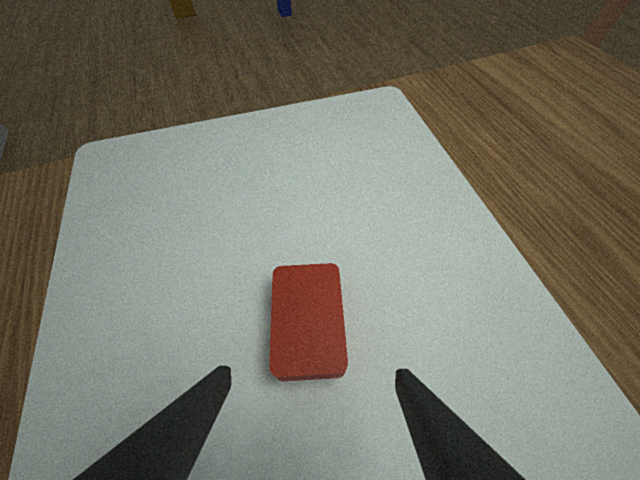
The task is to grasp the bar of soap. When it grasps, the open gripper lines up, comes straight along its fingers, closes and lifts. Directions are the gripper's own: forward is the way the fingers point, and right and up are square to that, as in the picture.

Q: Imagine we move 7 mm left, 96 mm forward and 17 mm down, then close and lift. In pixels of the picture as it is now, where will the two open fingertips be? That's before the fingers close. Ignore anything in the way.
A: [263, 320] and [354, 321]

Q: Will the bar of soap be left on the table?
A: No

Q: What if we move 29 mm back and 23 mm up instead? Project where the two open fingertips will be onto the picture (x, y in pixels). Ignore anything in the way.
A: [198, 361] and [420, 365]

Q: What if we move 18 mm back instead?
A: [215, 406] and [406, 410]
